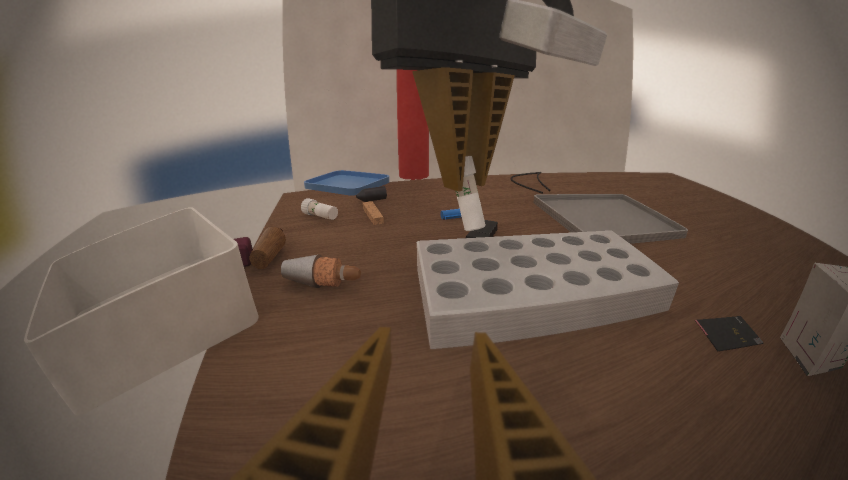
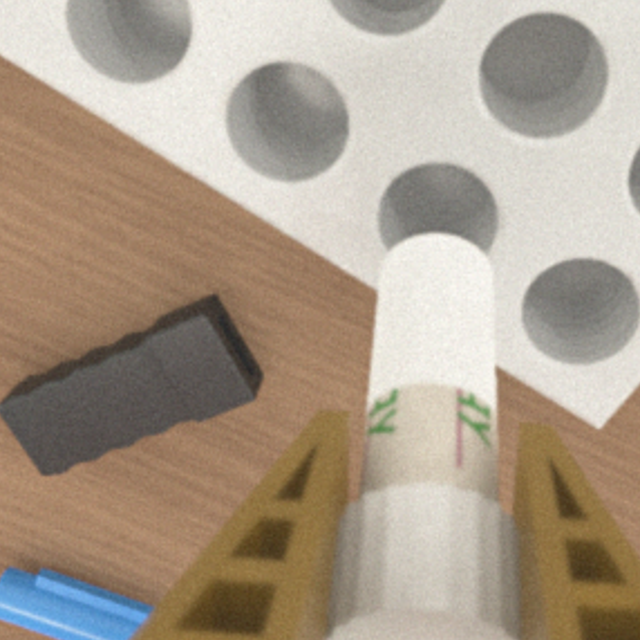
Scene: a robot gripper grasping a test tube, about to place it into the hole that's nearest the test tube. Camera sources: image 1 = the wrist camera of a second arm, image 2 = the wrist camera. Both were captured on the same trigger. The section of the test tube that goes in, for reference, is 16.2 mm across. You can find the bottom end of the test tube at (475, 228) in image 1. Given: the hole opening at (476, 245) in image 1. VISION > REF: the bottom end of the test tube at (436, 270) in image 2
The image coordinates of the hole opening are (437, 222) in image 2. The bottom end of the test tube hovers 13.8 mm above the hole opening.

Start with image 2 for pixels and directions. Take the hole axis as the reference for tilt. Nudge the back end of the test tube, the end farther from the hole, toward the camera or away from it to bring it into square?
Toward the camera

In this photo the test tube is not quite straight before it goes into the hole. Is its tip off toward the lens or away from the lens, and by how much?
Toward the lens, 21°

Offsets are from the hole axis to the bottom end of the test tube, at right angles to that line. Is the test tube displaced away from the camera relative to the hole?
Yes

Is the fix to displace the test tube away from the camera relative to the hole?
No

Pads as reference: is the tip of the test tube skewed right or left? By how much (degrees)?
Left, 1 degree
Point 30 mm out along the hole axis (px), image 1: (478, 208)
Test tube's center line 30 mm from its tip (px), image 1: (466, 189)
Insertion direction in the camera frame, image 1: [0.02, 0.91, 0.41]
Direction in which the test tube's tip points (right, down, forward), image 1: [0.24, 0.96, 0.14]
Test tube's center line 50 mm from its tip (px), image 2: (424, 618)
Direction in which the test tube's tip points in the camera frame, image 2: [0.05, -0.63, 0.78]
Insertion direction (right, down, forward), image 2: [0.06, -0.31, 0.95]
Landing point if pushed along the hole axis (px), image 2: (438, 233)
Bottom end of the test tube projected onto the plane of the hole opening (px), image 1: (474, 245)
